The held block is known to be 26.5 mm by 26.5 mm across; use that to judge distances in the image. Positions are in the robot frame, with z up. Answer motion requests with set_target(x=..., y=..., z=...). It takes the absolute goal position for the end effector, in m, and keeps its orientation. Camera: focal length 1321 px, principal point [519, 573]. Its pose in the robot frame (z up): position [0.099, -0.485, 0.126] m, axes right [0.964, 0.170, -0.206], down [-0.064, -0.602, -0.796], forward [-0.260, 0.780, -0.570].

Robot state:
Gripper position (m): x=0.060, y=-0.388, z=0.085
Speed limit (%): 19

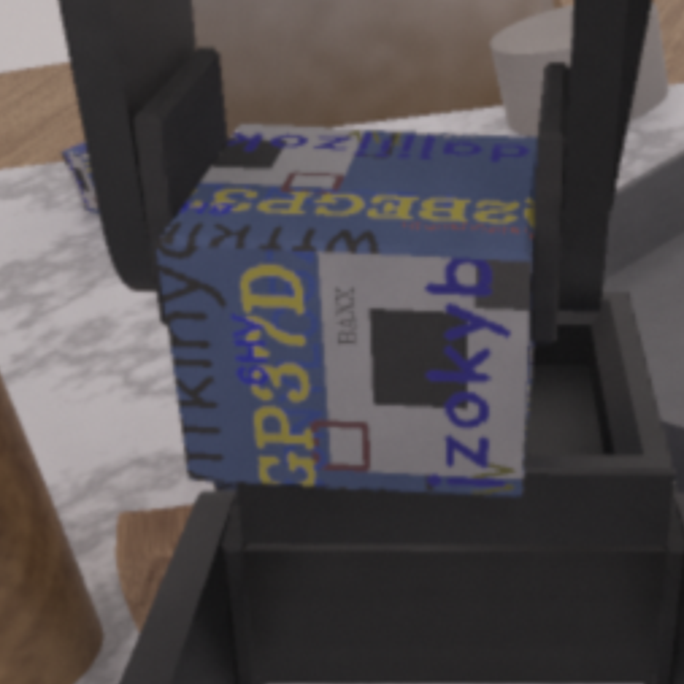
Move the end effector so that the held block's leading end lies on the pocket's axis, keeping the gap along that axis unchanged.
set_target(x=0.065, y=-0.377, z=0.083)
